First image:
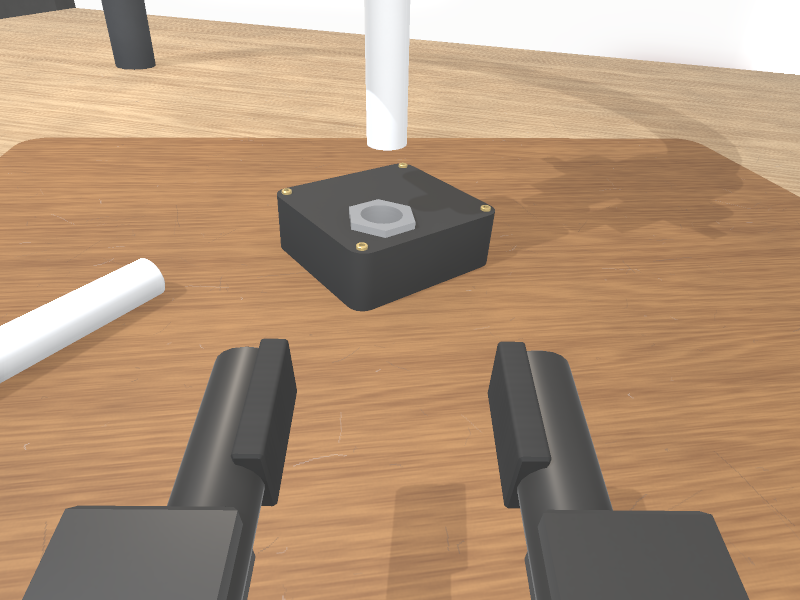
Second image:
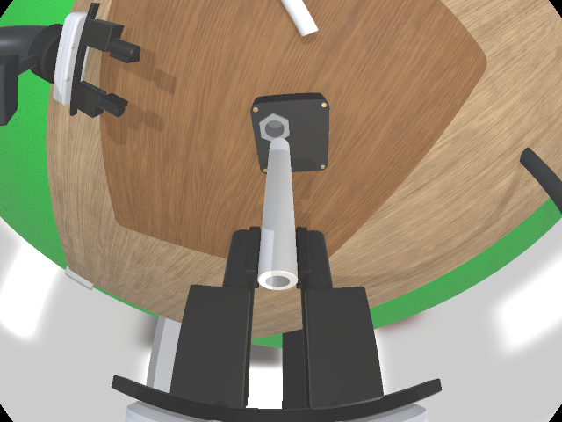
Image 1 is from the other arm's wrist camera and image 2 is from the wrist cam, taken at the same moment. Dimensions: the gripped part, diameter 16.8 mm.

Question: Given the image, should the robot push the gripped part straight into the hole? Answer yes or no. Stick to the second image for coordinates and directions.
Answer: No. Swing the gripped part's rear end 2.4 degrees further from the camera, pivoting on its tip. Move the gripped part 5.2 mm to the left and 4.0 mm nearer to the camera. Then slide it straight in.
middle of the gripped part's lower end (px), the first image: [386, 143]
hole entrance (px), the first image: [381, 214]
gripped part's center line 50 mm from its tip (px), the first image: [387, 9]
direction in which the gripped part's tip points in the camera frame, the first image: [-0.02, 0.81, 0.58]
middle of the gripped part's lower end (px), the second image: [279, 146]
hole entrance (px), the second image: [274, 129]
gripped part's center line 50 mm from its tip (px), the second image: [279, 179]
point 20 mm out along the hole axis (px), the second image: [273, 137]
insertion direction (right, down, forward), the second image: [0.00, -0.71, 0.71]
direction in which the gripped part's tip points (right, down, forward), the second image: [0.00, -0.68, 0.74]
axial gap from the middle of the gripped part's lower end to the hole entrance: 29.6 mm
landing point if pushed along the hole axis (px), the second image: [279, 133]
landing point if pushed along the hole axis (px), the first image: [384, 208]
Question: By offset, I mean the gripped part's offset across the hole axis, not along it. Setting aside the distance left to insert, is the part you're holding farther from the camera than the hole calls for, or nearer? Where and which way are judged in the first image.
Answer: Farther
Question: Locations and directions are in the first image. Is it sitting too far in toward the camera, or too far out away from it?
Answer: Too far out away from it
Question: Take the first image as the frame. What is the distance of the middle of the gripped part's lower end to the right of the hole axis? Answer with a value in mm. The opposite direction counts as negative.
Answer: 1.0
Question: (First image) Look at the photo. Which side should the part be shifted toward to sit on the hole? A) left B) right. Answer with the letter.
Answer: A
